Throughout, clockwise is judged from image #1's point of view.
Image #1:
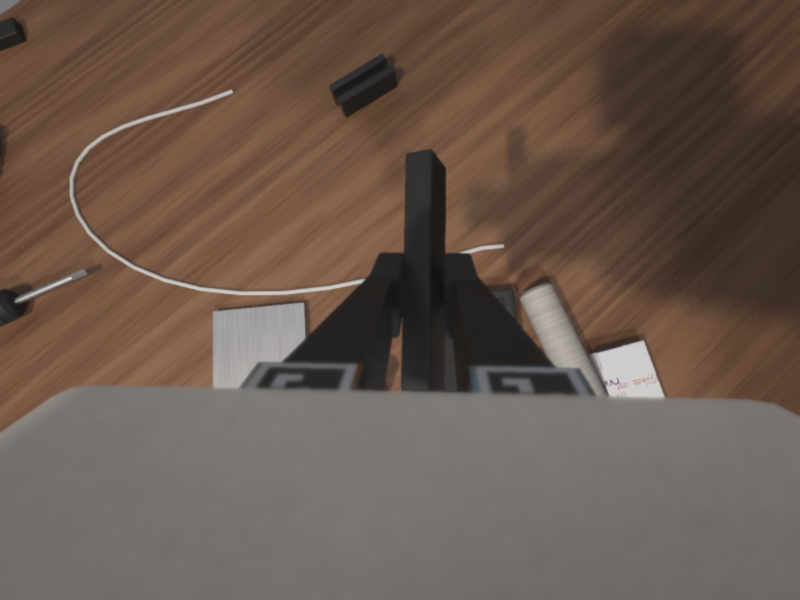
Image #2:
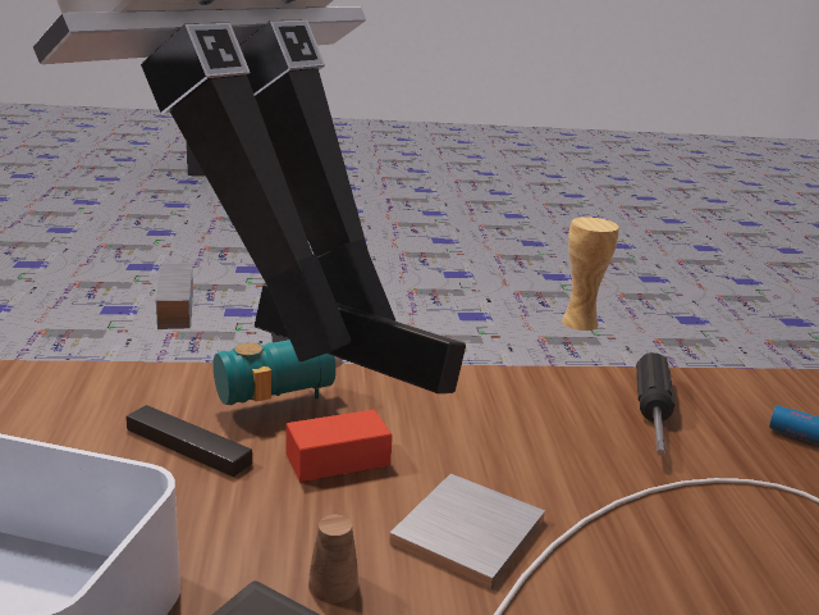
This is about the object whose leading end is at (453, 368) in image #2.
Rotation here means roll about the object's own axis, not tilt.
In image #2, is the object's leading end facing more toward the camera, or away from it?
Toward

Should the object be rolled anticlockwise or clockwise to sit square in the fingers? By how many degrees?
20.0° clockwise

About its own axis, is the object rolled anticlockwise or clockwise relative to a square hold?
Anticlockwise
